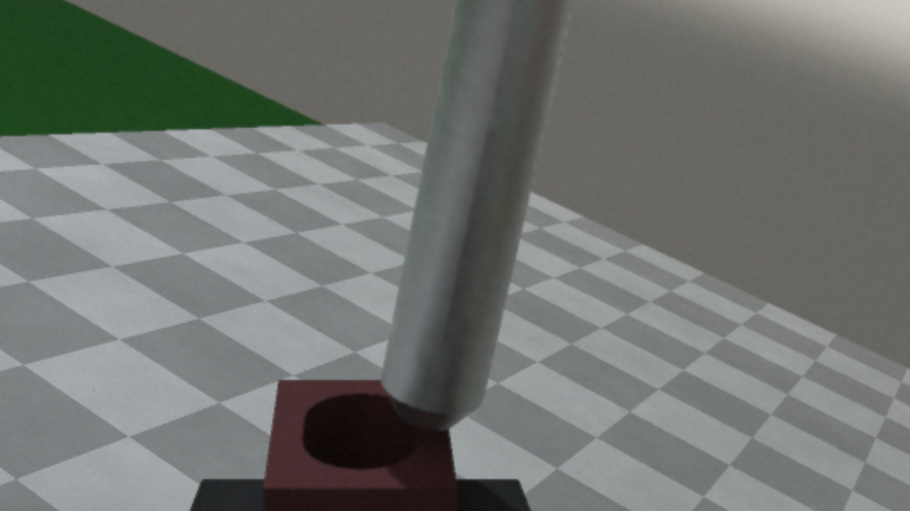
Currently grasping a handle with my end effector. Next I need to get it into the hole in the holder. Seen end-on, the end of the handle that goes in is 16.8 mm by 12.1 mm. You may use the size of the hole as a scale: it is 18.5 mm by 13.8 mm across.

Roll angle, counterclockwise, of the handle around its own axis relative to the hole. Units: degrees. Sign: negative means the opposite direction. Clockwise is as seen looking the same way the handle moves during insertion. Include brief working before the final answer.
Across its leading end, its midline runs from (397, 401) to (457, 415)
Matched to the hole, that would run from (397, 404) to (457, 413)
So it's rolled about 8° clockwise
Answer: -8

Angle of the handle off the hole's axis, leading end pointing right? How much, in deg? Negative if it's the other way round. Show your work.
Leading end at (427, 408)
30 mm back along its center line: (478, 169)
If it were straight, that would be at (432, 165)
The difference has a component of 46.4 px right
At about 9.03 px/mm, that's 46.4 / 9.03 = 5.1 mm
Its rear end leans asin(5.1 / 30) = 10° that way, so its leading end points left
Answer: -10

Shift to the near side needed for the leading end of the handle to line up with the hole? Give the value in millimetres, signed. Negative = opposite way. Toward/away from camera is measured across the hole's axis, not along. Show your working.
Leading end at (427, 408), hole at (360, 429)
Gap along the axis ≈ 3.5 mm
Pushed straight in, it lands at (427, 434)
Its miss has a component of 4.7 px to the near side
Scale that way ≈ 4.16 px/mm
Offset = 4.7 / 4.16 = 1.1 mm
Answer: -1.1
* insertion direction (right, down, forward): [0.00, 0.96, 0.29]
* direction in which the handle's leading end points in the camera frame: [-0.17, 0.94, 0.29]
